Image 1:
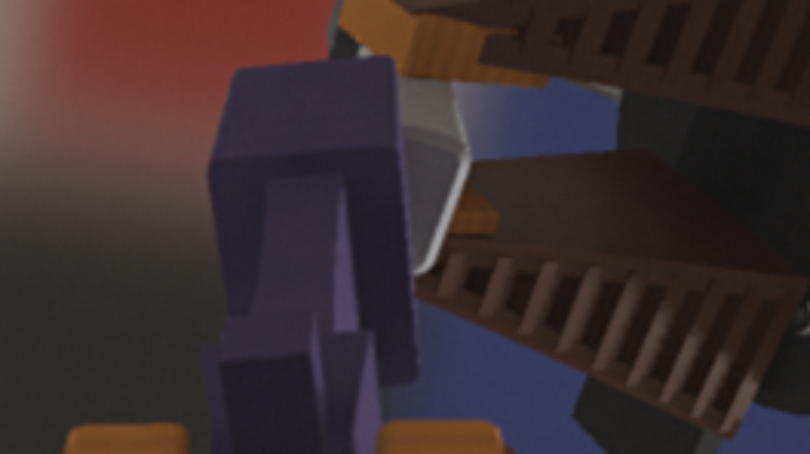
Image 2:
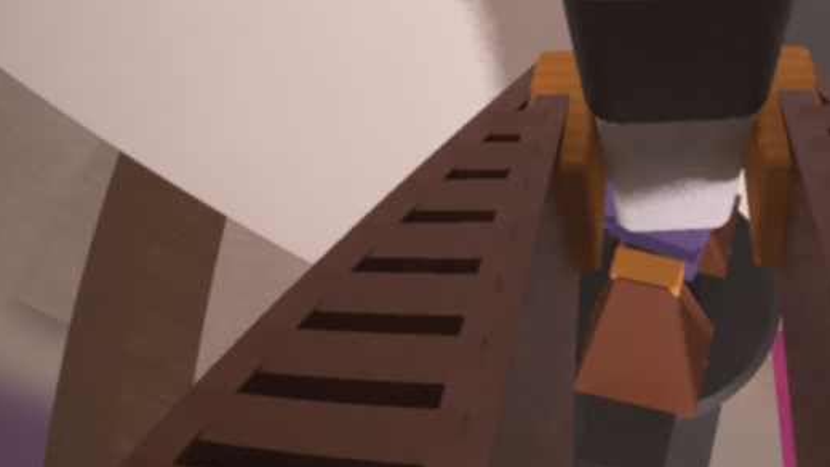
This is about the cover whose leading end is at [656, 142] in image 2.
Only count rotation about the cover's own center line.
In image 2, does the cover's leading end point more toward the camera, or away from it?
Toward
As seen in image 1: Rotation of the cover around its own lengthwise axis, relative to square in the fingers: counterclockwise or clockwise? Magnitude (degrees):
6.7° counterclockwise
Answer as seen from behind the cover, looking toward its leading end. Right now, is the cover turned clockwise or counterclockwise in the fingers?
Counterclockwise
